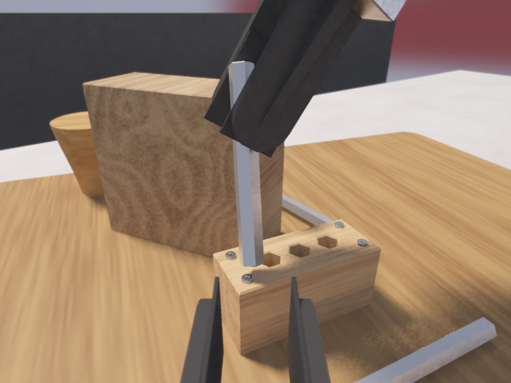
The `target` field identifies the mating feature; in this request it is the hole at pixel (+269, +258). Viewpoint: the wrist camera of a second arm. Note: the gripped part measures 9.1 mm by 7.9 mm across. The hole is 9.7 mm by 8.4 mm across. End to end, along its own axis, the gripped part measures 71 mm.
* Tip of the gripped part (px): (251, 263)
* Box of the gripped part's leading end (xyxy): [241, 261, 262, 267]
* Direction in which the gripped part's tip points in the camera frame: [0.05, 0.99, 0.12]
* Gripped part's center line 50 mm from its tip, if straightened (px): (252, 131)
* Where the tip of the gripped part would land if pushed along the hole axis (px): (251, 274)
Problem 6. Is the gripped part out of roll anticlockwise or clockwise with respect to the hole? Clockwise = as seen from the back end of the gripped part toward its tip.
Anticlockwise
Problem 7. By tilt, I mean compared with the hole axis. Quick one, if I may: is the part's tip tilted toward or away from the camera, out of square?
Toward
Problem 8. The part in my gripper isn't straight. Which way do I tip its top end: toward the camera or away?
Toward the camera.
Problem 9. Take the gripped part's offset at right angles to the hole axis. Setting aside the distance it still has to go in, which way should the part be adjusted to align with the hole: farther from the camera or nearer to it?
Farther
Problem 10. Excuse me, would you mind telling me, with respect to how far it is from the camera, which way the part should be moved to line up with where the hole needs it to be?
Farther from the camera
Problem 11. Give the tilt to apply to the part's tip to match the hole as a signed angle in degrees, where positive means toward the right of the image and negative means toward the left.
-4°
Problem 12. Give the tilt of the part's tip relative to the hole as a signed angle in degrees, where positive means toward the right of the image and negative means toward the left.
+4°
